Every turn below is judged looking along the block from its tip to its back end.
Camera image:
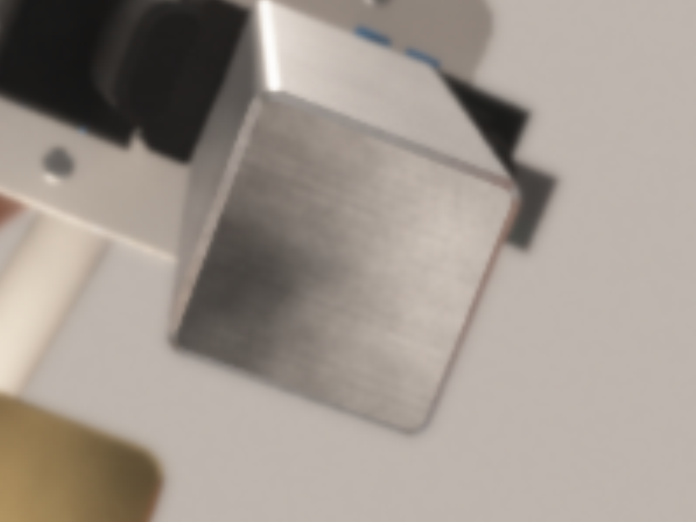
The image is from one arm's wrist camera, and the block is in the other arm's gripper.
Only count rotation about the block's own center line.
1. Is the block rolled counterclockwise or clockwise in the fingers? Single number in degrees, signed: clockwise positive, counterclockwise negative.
-3
